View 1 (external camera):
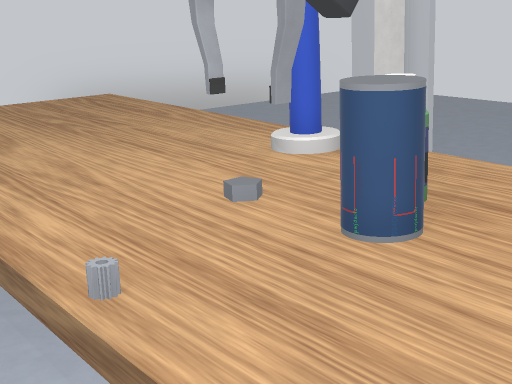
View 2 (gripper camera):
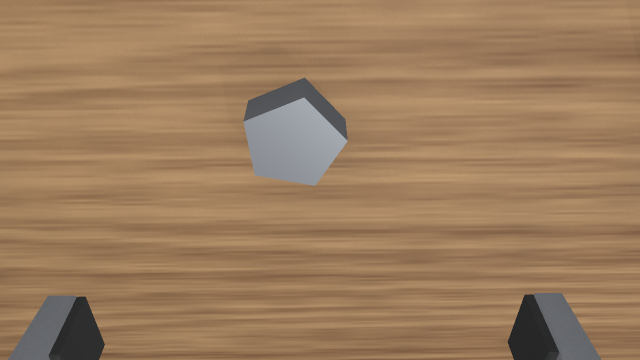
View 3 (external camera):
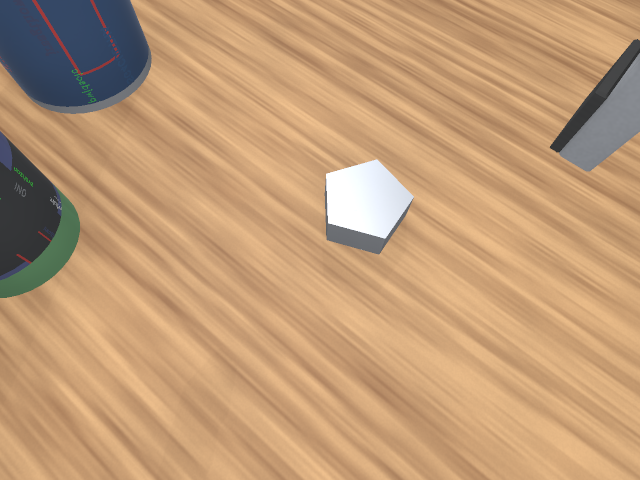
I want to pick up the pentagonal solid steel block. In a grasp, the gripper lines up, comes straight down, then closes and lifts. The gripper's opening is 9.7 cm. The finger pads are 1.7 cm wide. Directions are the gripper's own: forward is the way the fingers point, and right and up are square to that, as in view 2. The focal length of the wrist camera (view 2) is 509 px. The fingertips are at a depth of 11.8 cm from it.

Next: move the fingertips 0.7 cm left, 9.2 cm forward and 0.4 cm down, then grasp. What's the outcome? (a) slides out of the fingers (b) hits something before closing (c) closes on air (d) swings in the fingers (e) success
e

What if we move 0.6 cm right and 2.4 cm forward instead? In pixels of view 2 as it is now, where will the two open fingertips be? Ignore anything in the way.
(150, 246) and (508, 245)

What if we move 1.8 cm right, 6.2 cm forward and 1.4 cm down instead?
(219, 200) and (499, 199)

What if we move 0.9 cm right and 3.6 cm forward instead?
(171, 219) and (507, 218)
